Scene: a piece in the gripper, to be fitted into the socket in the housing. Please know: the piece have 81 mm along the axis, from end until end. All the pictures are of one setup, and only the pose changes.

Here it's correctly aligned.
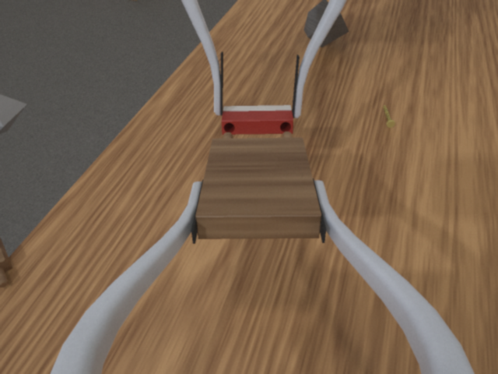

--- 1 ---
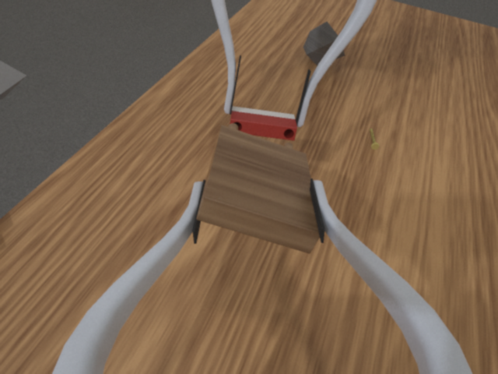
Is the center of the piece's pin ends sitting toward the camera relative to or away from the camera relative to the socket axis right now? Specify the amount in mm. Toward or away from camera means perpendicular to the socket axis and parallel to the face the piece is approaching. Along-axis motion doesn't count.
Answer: 6 mm toward

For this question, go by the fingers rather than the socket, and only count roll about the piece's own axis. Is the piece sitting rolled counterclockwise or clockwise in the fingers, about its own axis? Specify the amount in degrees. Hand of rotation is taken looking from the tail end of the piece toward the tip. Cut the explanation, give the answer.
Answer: 20.8° clockwise
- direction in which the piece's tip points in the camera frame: [0.03, -0.52, 0.85]
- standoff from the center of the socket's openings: 25 mm

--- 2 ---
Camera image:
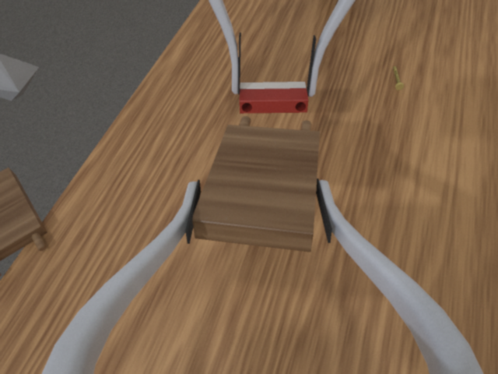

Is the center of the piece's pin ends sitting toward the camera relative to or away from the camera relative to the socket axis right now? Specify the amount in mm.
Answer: 8 mm toward

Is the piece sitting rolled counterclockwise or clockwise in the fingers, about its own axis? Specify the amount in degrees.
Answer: 0.0°
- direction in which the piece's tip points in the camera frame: [0.17, -0.66, 0.73]
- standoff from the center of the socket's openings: 28 mm

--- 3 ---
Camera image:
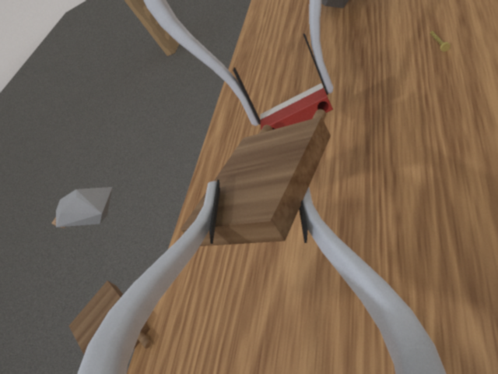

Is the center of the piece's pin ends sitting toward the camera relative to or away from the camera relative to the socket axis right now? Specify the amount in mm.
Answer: 6 mm toward

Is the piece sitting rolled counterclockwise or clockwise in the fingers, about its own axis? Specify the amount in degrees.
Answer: 30.3° counterclockwise
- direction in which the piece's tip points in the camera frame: [0.39, -0.66, 0.65]
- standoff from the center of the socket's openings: 15 mm

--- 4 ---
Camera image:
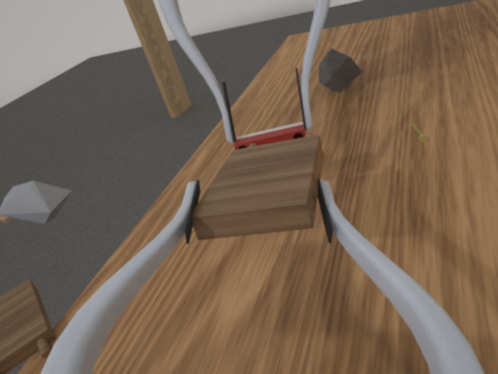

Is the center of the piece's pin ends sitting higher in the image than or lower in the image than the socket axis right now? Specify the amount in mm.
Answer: 3 mm higher

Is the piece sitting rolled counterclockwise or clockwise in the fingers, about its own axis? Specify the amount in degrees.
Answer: 14.8° counterclockwise
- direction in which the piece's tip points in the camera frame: [0.22, -0.47, 0.85]

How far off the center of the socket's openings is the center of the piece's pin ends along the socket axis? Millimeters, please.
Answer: Can't tell exactly when looking along the axis: about 0 to 18 mm. A look from the side would settle it.

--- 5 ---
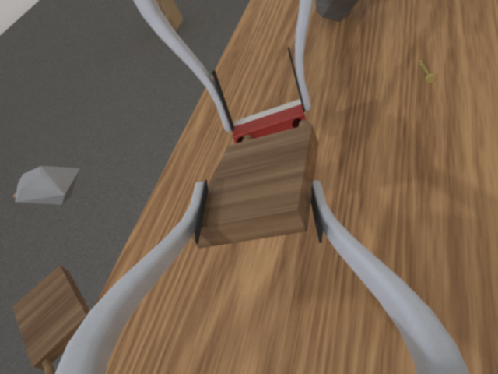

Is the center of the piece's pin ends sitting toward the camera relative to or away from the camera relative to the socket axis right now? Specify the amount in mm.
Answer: 2 mm toward

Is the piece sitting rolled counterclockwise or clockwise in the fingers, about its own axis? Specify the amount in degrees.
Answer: 20.8° counterclockwise
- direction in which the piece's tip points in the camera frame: [0.20, -0.57, 0.79]
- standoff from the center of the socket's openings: 3 mm
